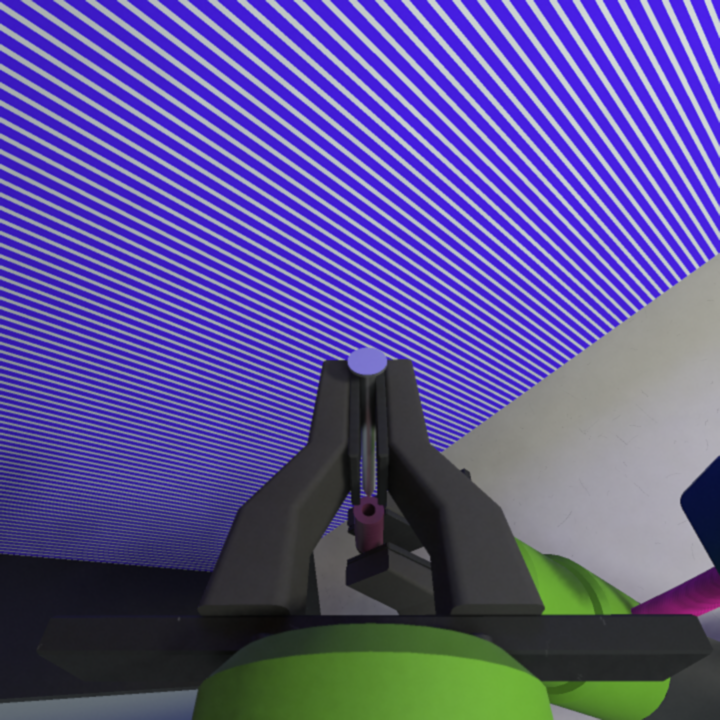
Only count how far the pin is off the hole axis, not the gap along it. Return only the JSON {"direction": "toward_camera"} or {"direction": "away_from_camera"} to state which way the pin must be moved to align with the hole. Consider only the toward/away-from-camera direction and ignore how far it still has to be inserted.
{"direction": "toward_camera"}
